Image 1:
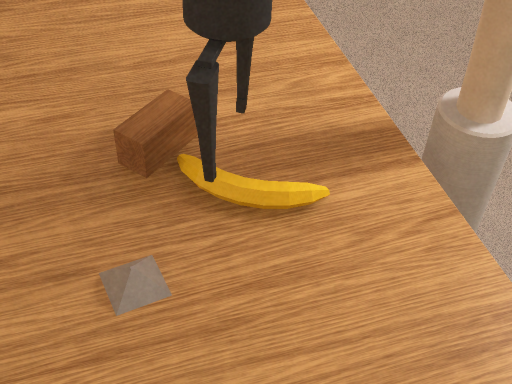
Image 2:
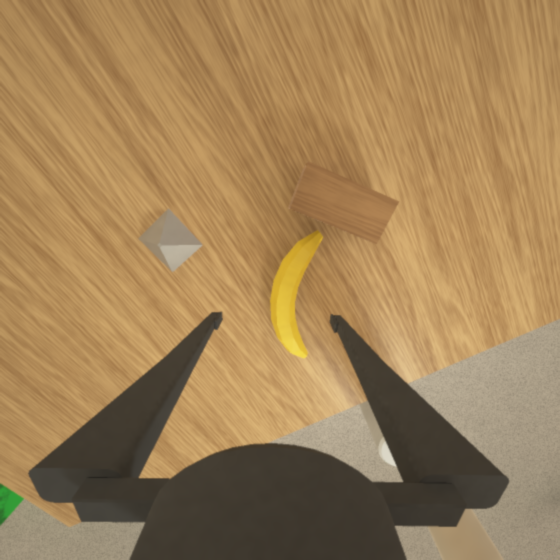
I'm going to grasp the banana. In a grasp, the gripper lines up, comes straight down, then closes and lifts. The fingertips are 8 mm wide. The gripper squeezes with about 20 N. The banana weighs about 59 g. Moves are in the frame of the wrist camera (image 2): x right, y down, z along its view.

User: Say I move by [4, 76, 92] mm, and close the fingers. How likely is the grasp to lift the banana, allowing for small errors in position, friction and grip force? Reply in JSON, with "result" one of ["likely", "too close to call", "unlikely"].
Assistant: {"result": "unlikely"}

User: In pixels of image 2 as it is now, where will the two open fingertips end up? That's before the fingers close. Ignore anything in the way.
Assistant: [245, 363] and [315, 365]

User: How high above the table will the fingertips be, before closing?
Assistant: 11 mm

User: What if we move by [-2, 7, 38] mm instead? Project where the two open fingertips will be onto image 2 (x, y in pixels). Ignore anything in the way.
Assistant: [230, 315] and [318, 317]

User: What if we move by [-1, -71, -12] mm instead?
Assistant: [217, 225] and [332, 229]

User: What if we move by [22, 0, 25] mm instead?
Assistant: [252, 311] and [346, 313]

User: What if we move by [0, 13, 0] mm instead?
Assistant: [222, 331] and [329, 333]

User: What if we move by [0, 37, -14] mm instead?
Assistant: [217, 367] and [333, 369]

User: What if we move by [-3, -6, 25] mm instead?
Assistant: [227, 304] and [320, 307]

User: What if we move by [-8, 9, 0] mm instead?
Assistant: [212, 326] and [320, 329]

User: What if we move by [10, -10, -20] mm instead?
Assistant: [228, 305] and [349, 308]
